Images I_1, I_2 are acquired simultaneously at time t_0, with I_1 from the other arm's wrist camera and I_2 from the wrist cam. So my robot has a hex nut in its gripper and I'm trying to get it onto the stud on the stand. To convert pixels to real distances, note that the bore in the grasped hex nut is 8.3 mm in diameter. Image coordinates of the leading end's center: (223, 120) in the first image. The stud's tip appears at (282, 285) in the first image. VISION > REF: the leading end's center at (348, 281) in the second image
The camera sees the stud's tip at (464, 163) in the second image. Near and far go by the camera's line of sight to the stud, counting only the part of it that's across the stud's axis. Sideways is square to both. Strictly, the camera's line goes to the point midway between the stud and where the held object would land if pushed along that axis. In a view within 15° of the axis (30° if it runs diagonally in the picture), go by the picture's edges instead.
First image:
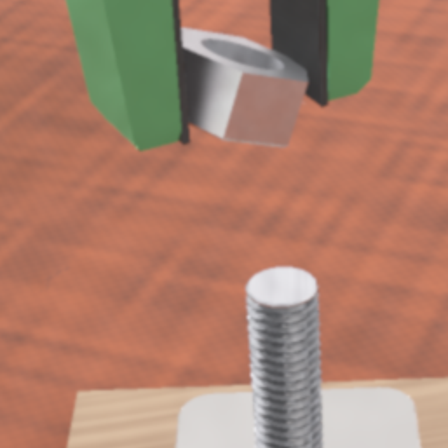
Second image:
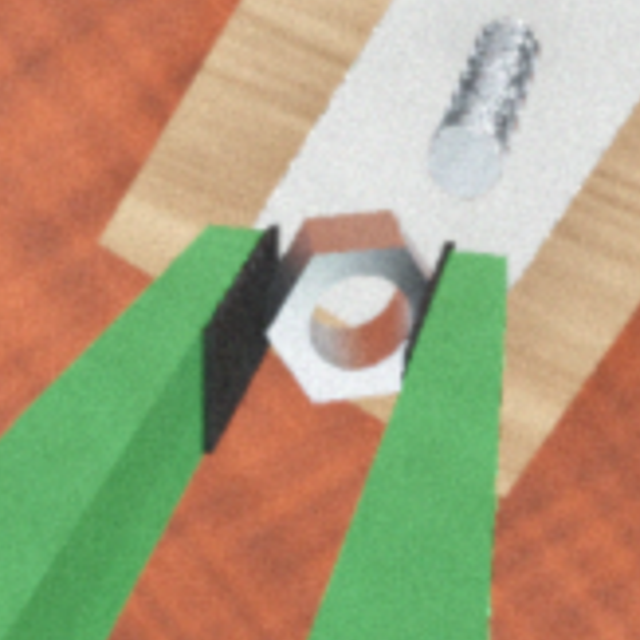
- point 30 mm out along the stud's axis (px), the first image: (269, 23)
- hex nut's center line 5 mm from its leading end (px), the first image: (237, 71)
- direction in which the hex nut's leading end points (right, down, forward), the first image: [-0.30, 0.89, 0.33]
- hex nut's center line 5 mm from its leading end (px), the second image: (356, 312)
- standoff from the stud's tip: 21.8 mm
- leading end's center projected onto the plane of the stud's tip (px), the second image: (401, 169)
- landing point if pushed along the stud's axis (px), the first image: (235, 307)

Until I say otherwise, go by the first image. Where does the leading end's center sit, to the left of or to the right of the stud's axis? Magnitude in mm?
5.0 mm left

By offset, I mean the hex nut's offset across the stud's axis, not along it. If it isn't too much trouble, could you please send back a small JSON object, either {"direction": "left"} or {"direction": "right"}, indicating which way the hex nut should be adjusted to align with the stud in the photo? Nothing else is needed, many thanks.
{"direction": "right"}

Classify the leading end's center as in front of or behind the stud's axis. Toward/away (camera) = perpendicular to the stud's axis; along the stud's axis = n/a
in front

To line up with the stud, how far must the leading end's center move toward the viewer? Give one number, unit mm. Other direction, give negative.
-3.9

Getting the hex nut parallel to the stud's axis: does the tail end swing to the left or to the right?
left

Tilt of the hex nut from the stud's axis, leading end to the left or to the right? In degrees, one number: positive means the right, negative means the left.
-19

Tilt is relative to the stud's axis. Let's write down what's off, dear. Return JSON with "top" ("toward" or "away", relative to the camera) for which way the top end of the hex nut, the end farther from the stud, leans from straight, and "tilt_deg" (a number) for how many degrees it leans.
{"top": "away", "tilt_deg": 10}

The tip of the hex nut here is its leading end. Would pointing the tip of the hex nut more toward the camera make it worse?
Yes

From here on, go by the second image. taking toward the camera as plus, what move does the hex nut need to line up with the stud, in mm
+3.3 mm

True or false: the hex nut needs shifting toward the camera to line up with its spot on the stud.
True
